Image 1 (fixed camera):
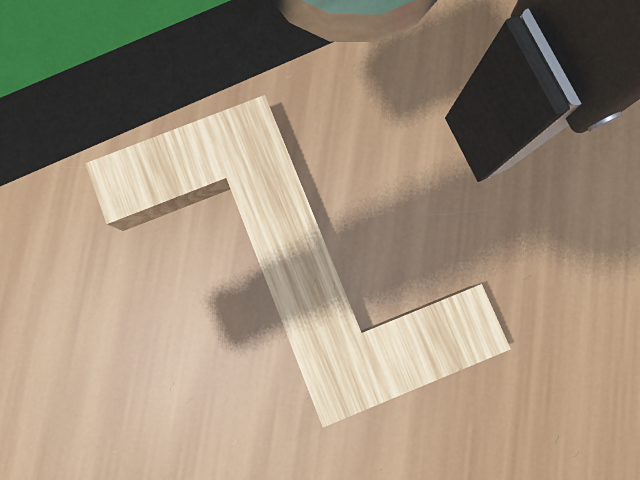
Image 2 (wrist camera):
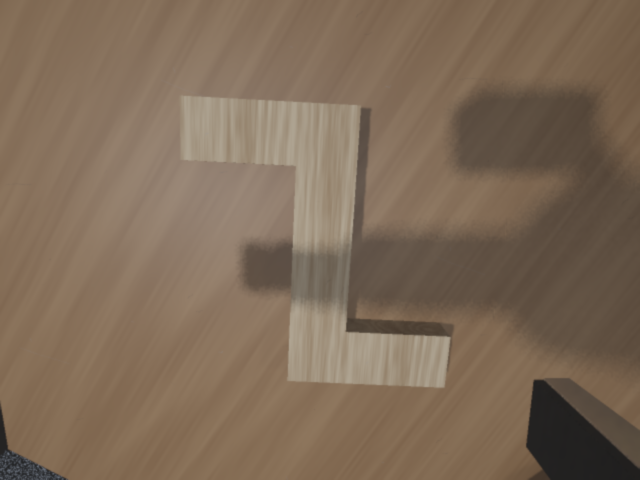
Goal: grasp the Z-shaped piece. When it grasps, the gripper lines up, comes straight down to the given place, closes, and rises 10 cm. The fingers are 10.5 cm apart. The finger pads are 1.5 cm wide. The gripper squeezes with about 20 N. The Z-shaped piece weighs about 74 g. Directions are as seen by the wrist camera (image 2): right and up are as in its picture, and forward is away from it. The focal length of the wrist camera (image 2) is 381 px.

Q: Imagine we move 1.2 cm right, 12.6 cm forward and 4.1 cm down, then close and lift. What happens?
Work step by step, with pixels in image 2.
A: Open fingertips: [224, 381] and [421, 381]
Their height above the table: 1.1 cm
Way in: a finger hits the Z-shaped piece at [429, 376].
Answer: A finger hits the Z-shaped piece on the way in.

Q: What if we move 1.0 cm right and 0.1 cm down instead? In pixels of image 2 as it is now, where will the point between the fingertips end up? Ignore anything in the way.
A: [316, 417]

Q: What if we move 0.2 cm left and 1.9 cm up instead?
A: [255, 319]

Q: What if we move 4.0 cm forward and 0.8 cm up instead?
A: [285, 328]

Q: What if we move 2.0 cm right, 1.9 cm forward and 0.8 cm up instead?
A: [356, 347]
